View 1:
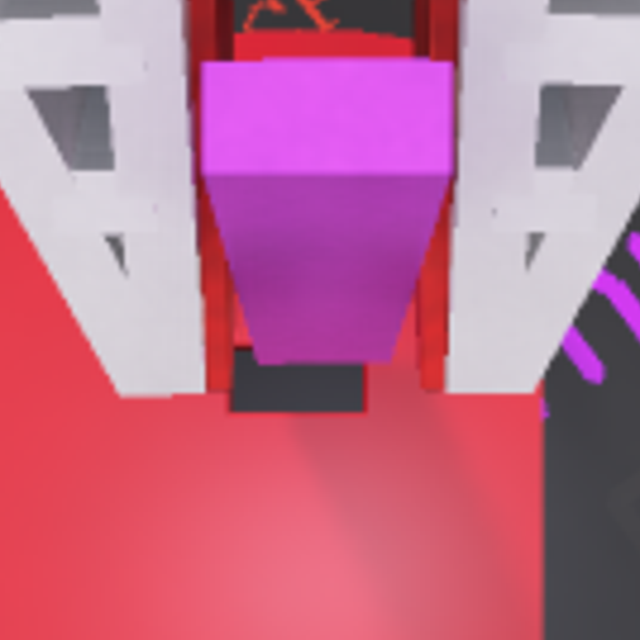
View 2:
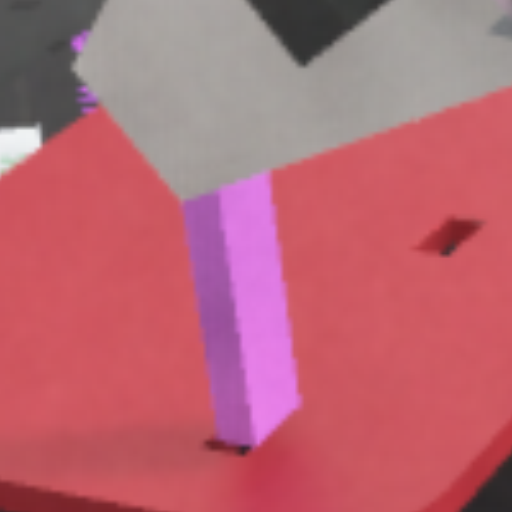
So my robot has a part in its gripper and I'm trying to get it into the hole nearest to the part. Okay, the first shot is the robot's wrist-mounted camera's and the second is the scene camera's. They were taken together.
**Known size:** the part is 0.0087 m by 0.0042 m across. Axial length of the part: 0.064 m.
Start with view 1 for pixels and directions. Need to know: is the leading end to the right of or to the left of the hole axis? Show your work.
Leading end at (323, 332), hole at (297, 378)
Gap along the axis ≈ 2.2 mm
Pushed straight in, it lands at (323, 336)
Its miss has a component of 26.4 px to the right
Scale that way ≈ 15.04 px/mm
Offset = 26.4 / 15.04 = 1.8 mm
Answer: right

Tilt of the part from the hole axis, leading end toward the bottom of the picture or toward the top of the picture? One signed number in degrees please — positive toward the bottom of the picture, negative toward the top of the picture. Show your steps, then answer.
Leading end at (323, 332)
50 mm back along its center line: (325, 190)
If it were straight, that would be at (321, 193)
The difference has a component of 2.4 px toward the top of the picture
At about 22.67 px/mm, that's 2.4 / 22.67 = 0.1 mm
Its top leans asin(0.1 / 50) = 0° that way
Answer: 0

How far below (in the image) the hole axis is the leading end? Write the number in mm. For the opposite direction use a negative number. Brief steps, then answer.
Leading end at (323, 332), hole at (297, 378)
Gap along the axis ≈ 2.2 mm
Pushed straight in, it lands at (323, 336)
Its miss has a component of 41.6 px toward the top of the picture
Scale that way ≈ 14.51 px/mm
Offset = 41.6 / 14.51 = 2.9 mm
Answer: -2.9

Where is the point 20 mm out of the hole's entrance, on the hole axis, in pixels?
(292, 344)

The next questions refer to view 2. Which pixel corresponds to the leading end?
(259, 422)

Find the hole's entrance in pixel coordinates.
(246, 428)

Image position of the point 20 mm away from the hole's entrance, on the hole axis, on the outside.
(219, 248)

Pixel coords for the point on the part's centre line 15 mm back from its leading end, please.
(239, 286)

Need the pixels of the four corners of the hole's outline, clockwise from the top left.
(203, 446), (249, 403), (288, 410), (242, 453)

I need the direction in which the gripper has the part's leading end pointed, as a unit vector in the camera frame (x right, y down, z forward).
[0.04, 0.84, 0.54]

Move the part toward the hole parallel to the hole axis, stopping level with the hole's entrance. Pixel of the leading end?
(262, 441)

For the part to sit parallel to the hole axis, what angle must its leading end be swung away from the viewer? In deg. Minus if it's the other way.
0
